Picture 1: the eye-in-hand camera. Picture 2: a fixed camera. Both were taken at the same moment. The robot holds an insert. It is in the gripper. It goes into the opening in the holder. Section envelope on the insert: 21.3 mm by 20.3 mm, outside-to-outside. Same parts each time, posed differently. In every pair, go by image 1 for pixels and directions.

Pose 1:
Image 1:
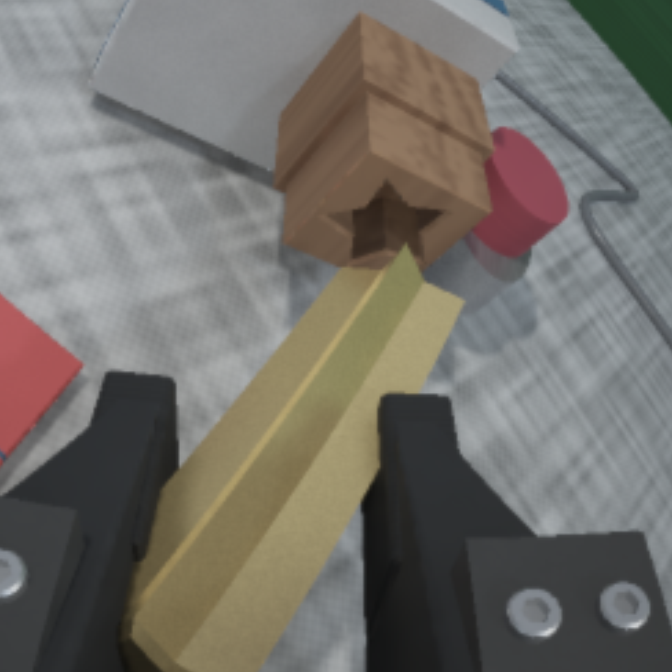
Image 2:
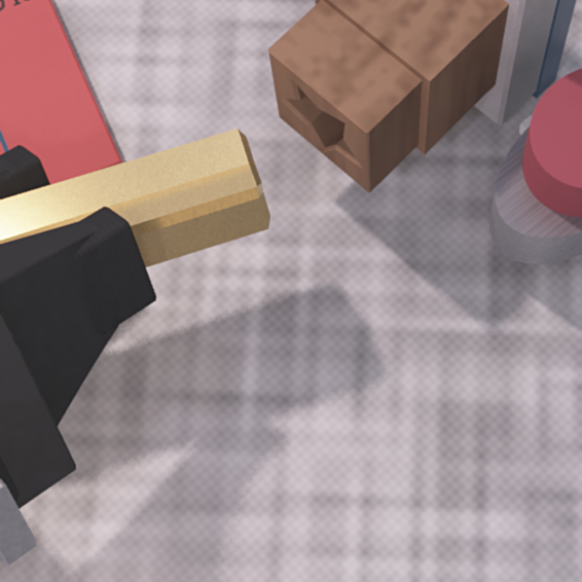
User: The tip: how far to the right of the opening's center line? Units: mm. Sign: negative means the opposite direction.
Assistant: 2.2
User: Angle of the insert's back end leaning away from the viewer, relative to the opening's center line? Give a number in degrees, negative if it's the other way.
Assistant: -19
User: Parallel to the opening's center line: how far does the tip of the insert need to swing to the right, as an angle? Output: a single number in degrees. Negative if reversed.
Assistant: -22
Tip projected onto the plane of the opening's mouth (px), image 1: (397, 217)
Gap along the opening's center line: 17.9 mm

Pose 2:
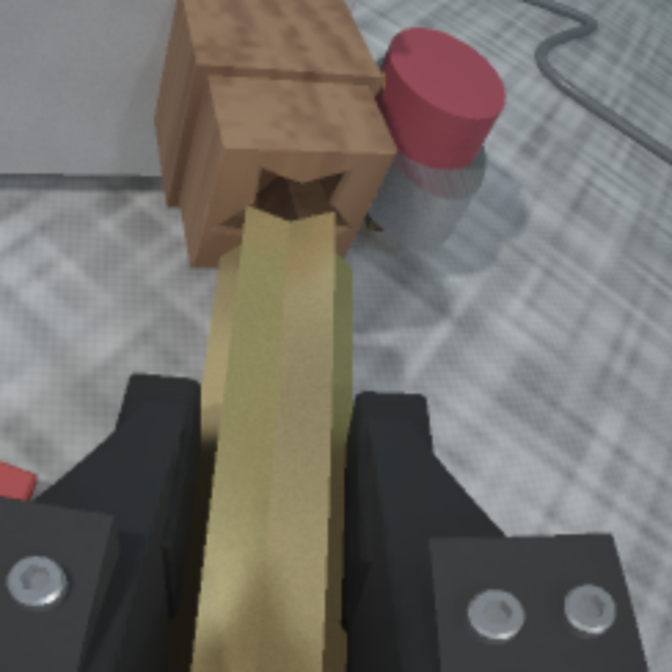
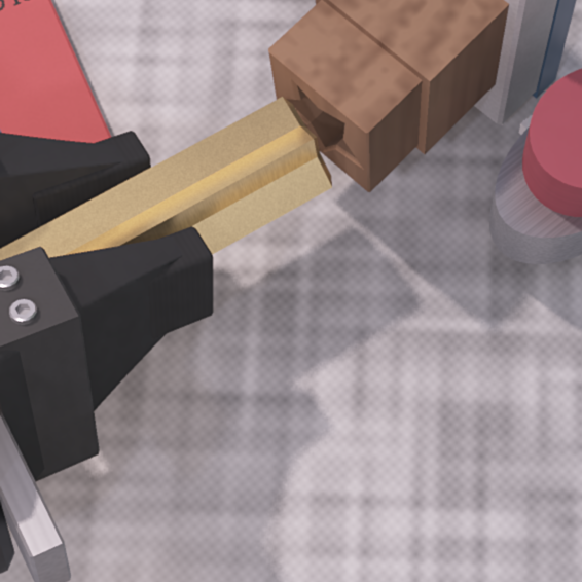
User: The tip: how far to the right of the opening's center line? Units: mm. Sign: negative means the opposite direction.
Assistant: -1.6
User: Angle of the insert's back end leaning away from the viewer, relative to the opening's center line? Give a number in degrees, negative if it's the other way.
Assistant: -7
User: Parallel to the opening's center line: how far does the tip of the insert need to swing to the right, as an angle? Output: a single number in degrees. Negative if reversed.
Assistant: -14
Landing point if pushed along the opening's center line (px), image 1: (283, 227)
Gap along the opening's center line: 3.1 mm

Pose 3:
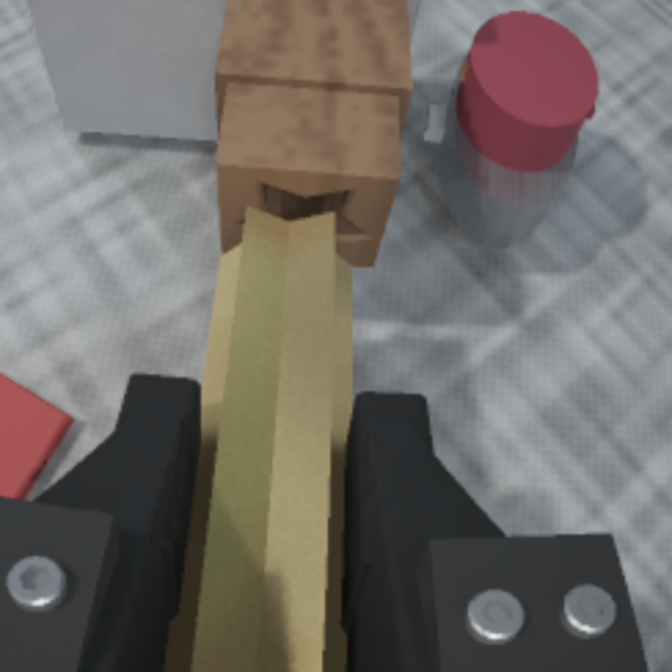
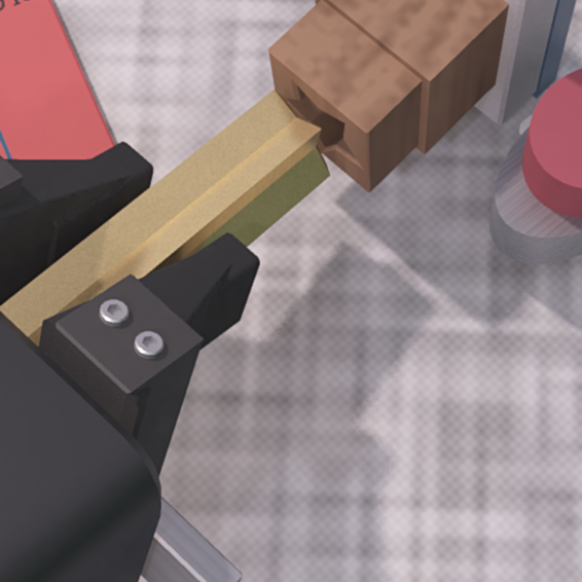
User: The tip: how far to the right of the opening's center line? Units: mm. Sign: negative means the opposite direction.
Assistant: -2.1
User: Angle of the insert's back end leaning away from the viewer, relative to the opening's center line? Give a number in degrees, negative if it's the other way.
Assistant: -11
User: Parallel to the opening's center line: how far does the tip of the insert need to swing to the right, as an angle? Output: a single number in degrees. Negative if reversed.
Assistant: 1
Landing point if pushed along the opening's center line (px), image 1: (289, 219)
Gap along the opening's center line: 4.3 mm

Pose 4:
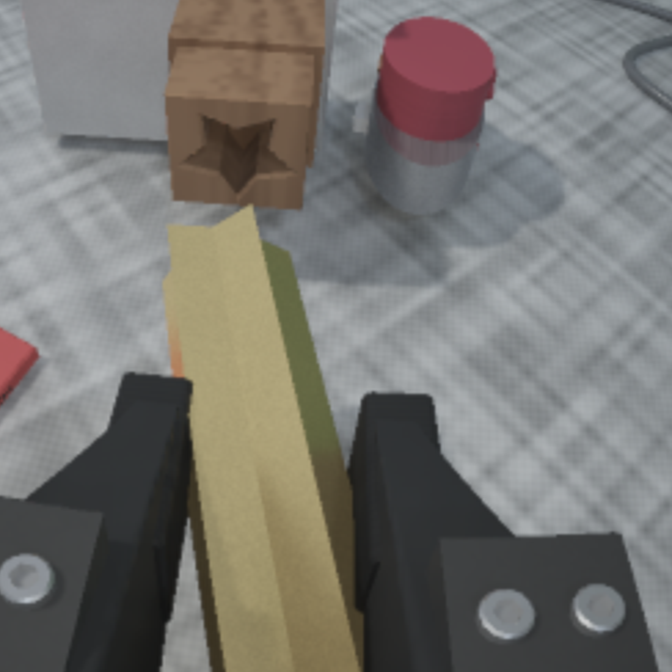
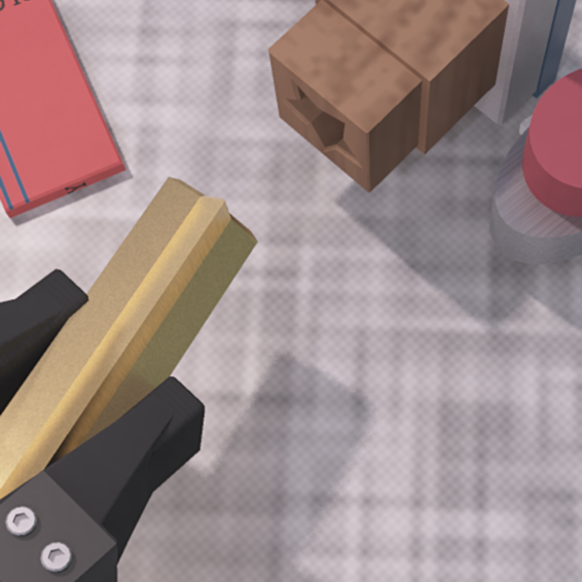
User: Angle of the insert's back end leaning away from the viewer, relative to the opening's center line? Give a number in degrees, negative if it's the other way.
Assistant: -4
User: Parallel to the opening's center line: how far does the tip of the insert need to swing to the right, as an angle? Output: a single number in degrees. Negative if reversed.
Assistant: 13
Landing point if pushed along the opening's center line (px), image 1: (238, 125)
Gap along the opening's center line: 30.3 mm
